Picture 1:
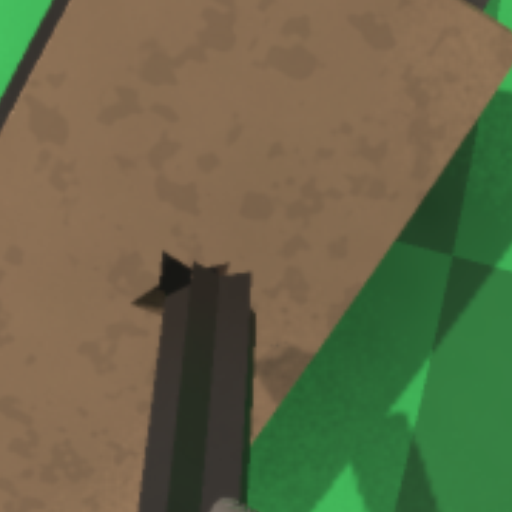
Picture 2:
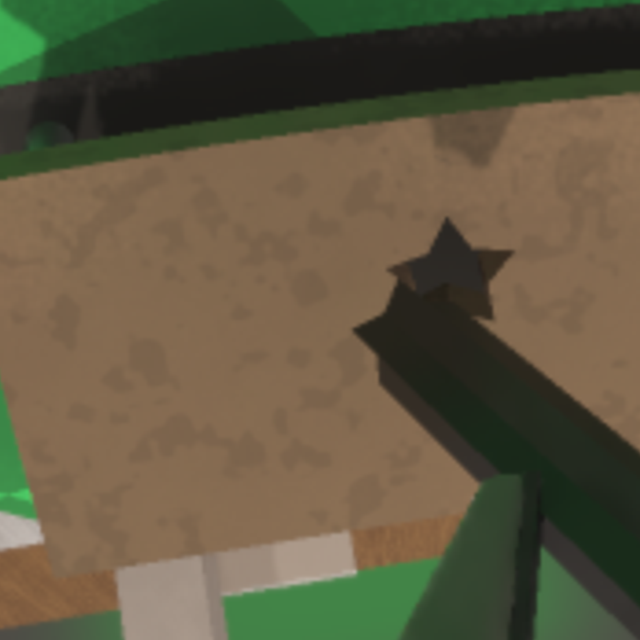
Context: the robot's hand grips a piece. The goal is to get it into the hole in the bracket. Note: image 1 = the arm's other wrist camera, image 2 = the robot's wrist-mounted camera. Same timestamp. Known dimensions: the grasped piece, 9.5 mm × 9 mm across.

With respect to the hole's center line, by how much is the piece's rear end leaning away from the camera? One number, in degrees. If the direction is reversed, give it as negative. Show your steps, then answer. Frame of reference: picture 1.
Tip at [214, 293]
20 mm back along its center line: [201, 445]
If it were straight, that would be at [218, 397]
The difference has a component of 53.0 px away from the camera
At about 9.72 px/mm, that's 53.0 / 9.72 = 5.5 mm
Its rear end leans asin(5.5 / 20) = 16° that way, so its tip points toward the camera
=> +16
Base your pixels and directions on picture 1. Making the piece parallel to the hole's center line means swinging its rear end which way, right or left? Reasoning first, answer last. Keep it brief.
Tip at [214, 293]
20 mm back along its center line: [201, 445]
If it were straight, that would be at [218, 397]
The difference has a component of 17.8 px left
At about 11.51 px/mm, that's 17.8 / 11.51 = 1.5 mm
Its rear end leans asin(1.5 / 20) = 4° that way, so its tip points right
=> right
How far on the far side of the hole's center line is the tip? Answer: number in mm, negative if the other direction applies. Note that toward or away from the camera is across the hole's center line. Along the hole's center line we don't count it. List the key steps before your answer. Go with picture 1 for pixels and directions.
Picture 1: tip at [214, 293], hole at [187, 298]
Picture 2: tip at [402, 330], hole at [451, 278]
Let g be the gap along the axis, d the offset away from picture 1's camera, and s the offset to the right in picture 1
s ≈ 2.8 mm
In picture 1 it looks -0.5 mm out along the axis: 0.45 g + 0.89 d - 0.02 s = -0.5
In picture 2 it looks 2.8 mm out along the axis: 0.46 g - 0.28 d - 0.84 s = 2.8
Solving: g = 8.3 mm, d = -4.7 mm
=> -4.7
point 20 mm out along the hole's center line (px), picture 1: [186, 393]
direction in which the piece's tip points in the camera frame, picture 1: [0.12, -0.70, 0.71]
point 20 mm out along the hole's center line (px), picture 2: [489, 388]
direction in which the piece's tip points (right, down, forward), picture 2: [-0.51, -0.44, 0.74]
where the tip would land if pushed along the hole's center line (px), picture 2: [391, 286]
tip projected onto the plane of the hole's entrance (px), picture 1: [212, 258]
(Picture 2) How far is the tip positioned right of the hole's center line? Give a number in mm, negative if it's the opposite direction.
-5.4
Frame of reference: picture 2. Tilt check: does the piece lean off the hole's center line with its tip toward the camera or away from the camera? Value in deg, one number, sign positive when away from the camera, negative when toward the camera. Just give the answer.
+2
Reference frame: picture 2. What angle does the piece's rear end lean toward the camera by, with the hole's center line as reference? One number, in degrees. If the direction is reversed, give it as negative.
+2
